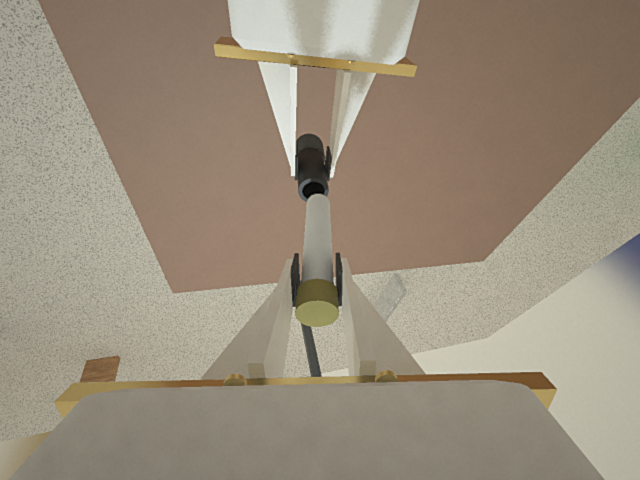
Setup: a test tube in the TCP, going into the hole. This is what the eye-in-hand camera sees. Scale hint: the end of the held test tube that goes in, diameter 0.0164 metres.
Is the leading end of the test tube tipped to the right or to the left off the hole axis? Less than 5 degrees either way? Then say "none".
none
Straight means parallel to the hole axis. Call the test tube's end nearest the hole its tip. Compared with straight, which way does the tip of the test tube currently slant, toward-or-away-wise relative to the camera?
Away from the camera
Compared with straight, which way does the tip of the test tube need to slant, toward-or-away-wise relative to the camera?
Toward the camera
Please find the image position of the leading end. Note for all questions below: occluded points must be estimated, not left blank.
(318, 203)
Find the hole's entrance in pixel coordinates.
(313, 191)
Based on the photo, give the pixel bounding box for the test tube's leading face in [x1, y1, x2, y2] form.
[308, 194, 328, 212]
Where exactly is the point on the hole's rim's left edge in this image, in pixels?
(302, 192)
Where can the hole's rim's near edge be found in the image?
(312, 181)
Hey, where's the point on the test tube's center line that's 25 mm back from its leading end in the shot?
(318, 223)
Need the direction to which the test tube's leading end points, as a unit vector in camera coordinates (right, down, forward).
[-0.03, -0.65, 0.76]
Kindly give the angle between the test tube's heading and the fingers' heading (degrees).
17.2
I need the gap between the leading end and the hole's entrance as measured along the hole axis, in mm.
14.6
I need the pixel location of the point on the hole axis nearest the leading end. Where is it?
(314, 203)
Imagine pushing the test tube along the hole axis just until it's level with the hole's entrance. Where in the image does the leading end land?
(316, 190)
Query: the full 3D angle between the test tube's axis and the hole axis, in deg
10.0
